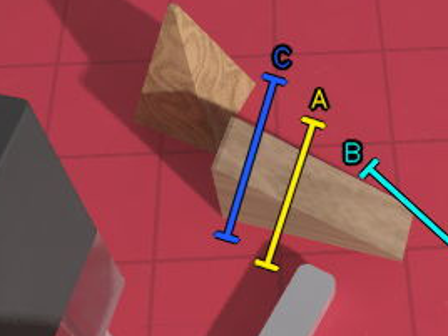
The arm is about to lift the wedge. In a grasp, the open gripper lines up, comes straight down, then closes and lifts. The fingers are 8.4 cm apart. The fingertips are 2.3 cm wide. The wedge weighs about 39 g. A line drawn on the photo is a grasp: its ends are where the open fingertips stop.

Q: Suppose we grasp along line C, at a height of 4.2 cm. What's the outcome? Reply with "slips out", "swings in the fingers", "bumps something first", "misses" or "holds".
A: holds
